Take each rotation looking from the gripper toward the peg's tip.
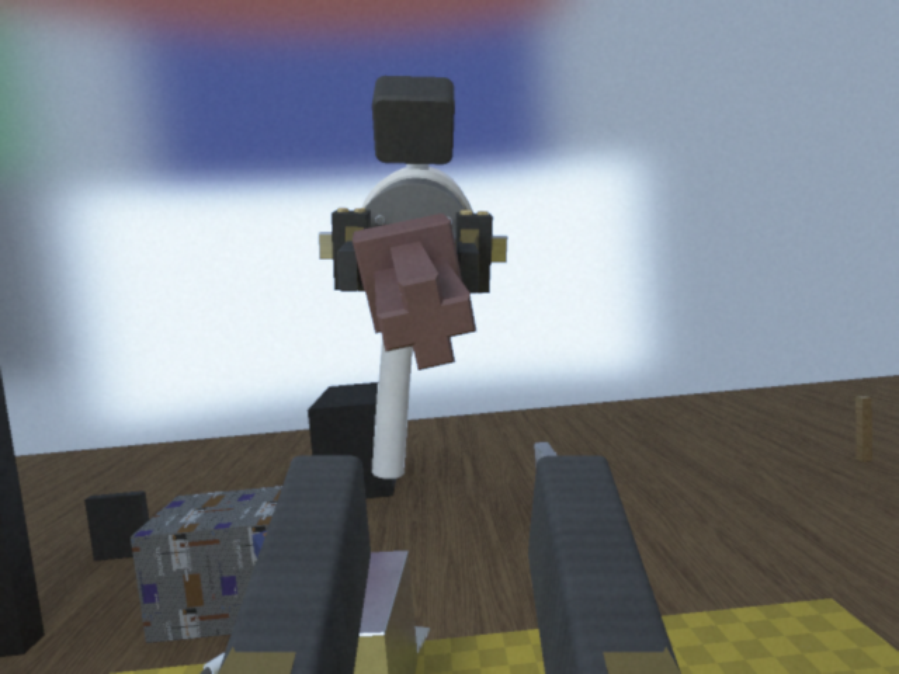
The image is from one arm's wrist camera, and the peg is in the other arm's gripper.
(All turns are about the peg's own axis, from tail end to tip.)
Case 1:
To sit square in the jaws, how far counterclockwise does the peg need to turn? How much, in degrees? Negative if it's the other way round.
+12
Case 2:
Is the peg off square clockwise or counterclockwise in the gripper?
Clockwise
